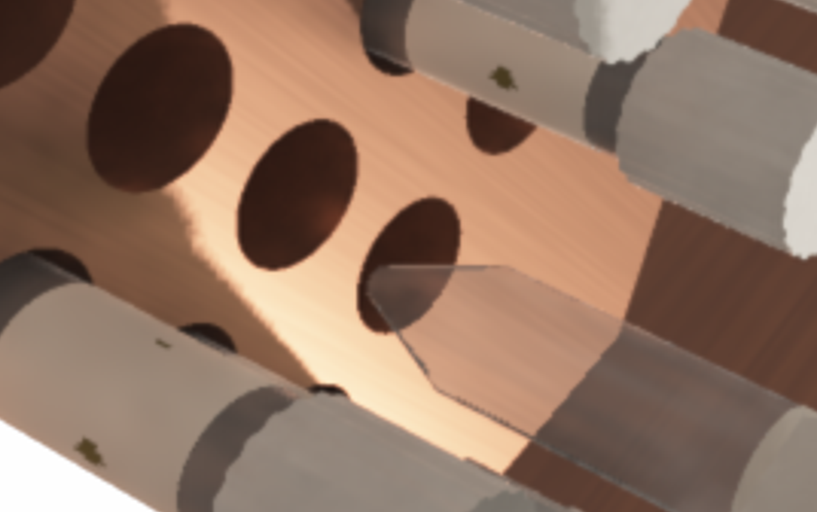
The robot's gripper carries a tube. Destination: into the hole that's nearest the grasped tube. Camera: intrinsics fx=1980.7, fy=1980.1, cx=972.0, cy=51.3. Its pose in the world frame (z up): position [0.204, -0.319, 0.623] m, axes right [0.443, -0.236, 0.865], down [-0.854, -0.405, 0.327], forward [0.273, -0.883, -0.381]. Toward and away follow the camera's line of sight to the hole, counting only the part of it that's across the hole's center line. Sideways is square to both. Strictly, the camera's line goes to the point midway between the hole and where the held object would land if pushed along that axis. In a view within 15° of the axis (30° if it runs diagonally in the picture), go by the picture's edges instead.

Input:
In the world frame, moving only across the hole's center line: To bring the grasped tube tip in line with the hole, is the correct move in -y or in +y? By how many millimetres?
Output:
-y, 1.6 mm
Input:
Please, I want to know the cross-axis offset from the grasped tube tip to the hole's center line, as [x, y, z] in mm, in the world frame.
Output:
[2.6, -1.6, 0.0]
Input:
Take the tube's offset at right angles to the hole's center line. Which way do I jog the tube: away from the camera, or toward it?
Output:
away
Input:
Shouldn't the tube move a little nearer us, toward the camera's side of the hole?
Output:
No
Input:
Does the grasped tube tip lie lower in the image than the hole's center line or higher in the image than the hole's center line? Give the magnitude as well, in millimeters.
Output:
lower, 2.5 mm
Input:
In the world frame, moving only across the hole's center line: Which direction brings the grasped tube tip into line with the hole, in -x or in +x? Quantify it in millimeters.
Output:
+x, 2.6 mm
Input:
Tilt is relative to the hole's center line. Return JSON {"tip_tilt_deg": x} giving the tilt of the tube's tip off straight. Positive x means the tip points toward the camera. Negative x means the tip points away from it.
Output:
{"tip_tilt_deg": 1.6}
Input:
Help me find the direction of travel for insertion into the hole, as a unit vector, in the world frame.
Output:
[0.00, 0.00, -1.00]
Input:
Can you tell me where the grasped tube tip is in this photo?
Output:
[378, 282]
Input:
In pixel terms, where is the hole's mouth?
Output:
[299, 195]
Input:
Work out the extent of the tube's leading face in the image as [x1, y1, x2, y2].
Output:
[366, 266, 391, 298]
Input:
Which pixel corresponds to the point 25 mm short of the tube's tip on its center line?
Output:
[734, 458]
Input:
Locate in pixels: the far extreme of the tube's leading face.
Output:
[387, 286]
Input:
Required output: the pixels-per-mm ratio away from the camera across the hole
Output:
10.4
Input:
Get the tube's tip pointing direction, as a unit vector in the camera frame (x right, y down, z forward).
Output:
[-0.87, -0.34, 0.35]
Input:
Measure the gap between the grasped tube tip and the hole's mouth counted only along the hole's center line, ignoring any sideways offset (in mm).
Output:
9.4 mm
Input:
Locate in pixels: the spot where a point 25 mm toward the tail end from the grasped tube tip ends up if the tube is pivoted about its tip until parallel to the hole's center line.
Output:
[729, 455]
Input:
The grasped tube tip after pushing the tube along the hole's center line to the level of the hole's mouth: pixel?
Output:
[261, 223]
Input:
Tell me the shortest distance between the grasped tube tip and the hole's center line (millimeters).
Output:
3.1 mm
